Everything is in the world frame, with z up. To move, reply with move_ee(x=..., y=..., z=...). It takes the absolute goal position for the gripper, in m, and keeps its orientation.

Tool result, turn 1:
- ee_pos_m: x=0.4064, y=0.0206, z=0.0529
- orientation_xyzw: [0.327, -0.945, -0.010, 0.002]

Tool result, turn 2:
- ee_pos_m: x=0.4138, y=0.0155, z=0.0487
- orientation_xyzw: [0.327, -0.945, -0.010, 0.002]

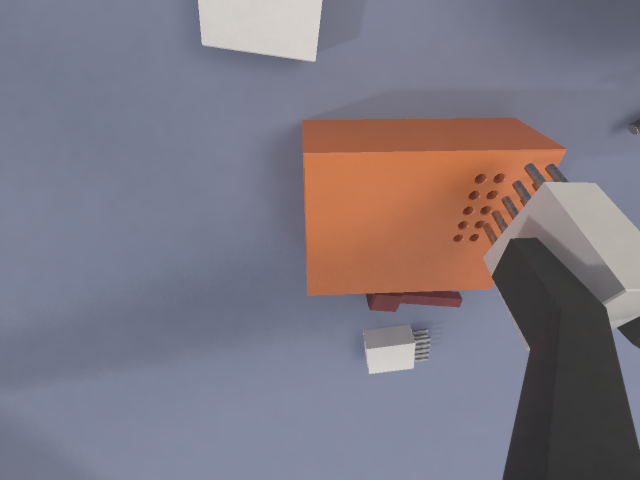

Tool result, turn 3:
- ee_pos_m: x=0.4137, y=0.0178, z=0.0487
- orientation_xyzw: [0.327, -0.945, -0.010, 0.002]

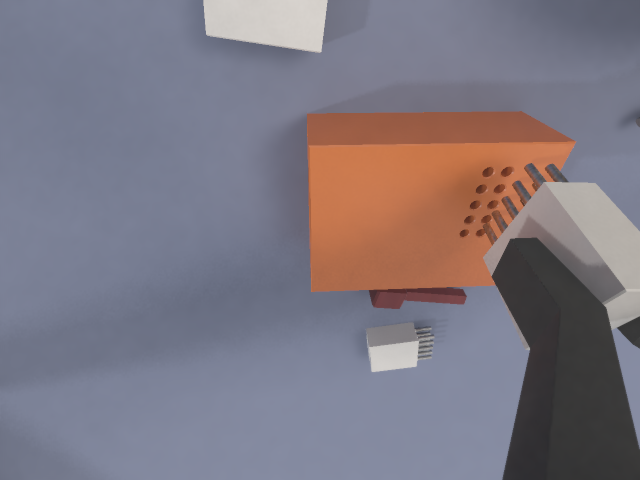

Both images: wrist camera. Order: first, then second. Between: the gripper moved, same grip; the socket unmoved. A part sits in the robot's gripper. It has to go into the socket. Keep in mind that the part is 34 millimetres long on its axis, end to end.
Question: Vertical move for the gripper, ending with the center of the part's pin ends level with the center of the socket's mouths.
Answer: move_ee(x=0.4137, y=0.0178, z=0.0428)
